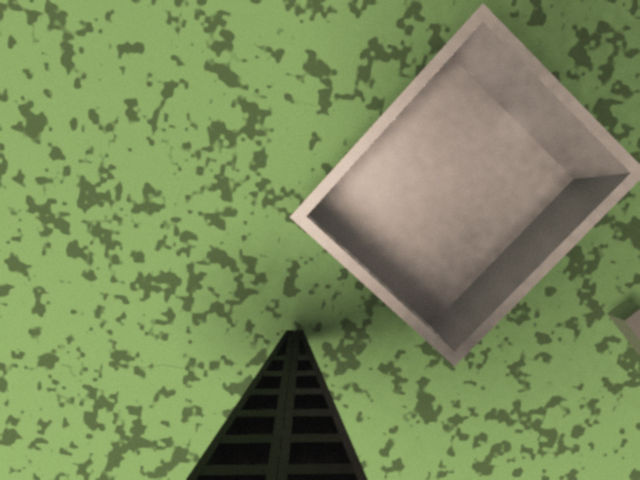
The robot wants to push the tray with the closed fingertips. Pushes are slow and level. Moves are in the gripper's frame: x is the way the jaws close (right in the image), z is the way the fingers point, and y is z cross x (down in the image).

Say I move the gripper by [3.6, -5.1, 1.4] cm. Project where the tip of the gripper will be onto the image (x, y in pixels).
[380, 215]

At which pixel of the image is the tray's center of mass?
[447, 196]

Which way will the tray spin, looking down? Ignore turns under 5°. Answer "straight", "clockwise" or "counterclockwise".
clockwise
